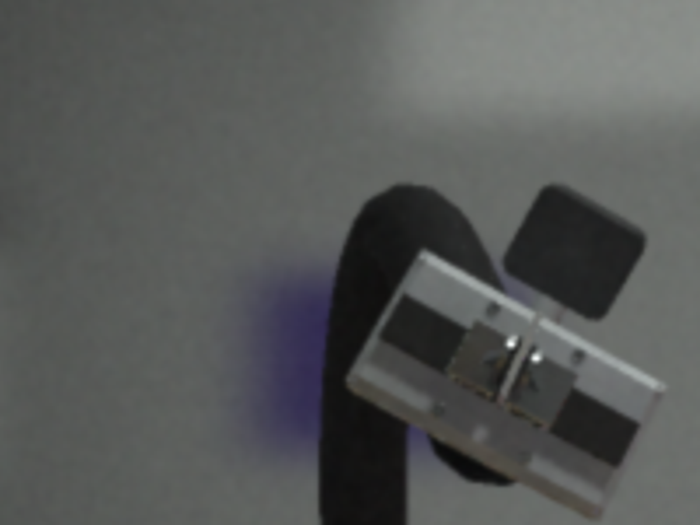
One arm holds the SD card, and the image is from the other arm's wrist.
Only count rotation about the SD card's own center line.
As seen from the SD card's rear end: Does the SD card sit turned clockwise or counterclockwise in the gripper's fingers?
Clockwise

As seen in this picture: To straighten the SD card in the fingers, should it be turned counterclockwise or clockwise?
Clockwise
